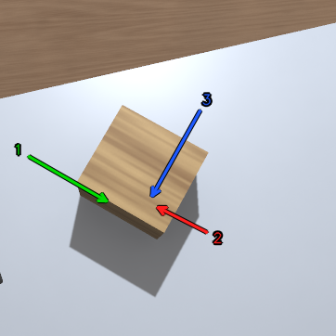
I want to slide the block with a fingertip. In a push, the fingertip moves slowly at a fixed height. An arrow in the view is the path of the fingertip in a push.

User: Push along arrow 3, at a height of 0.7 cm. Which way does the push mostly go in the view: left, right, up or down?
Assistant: down

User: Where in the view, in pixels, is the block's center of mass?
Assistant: (140, 175)

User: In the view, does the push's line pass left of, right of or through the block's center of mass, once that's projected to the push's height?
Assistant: Right of it

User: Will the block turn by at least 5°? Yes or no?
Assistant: Yes
